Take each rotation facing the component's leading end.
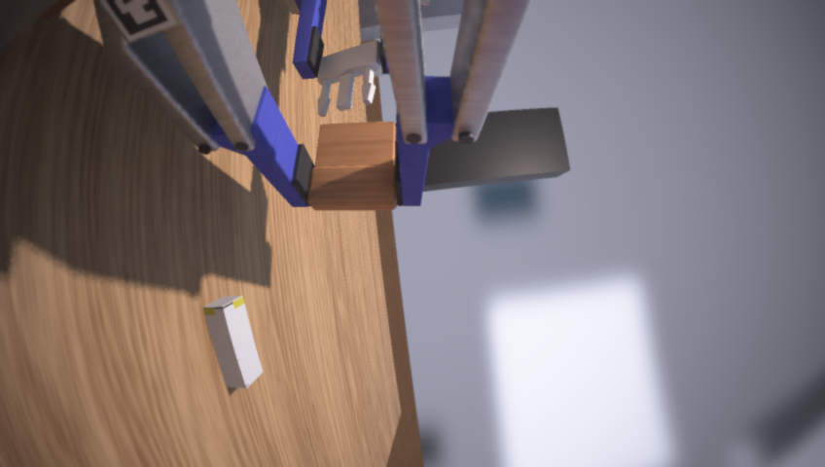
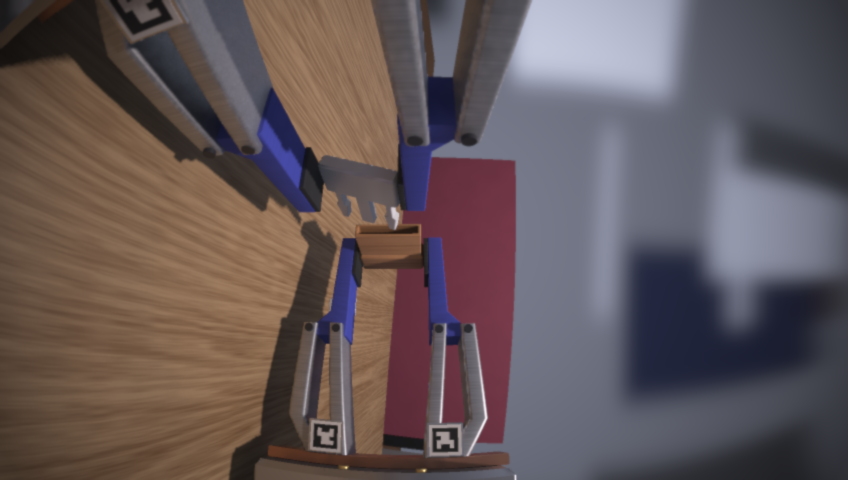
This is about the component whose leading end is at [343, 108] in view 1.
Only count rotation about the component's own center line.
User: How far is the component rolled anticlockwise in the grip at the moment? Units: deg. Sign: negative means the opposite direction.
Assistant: 18
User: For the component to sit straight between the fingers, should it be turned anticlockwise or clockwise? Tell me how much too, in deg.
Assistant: Clockwise, 18 degrees
